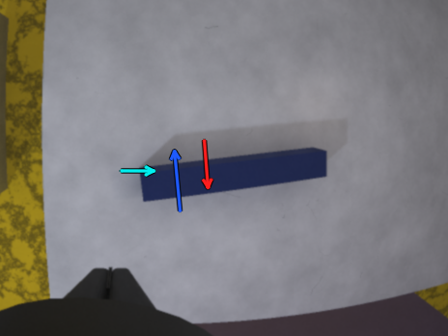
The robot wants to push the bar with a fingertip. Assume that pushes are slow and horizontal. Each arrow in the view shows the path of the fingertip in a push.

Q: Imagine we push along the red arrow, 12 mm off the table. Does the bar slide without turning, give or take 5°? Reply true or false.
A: false
